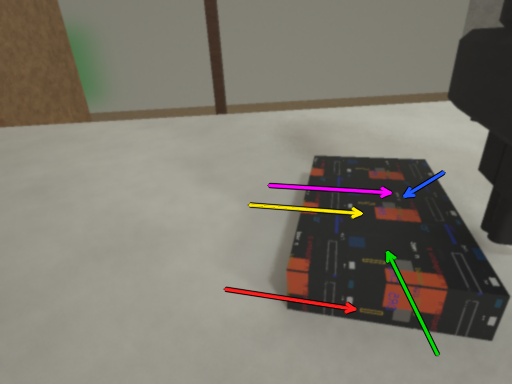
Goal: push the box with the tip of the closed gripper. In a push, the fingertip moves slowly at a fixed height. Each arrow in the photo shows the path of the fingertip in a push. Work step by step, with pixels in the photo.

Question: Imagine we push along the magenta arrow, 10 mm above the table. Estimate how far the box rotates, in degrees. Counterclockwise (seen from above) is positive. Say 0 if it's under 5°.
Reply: Center of mass: (372, 216)
Path: (269, 185) to (389, 192)
Looking along the push, its line passes 36 mm left of the center of mass.
Pushing on the left turns it clockwise.
Answer: -38
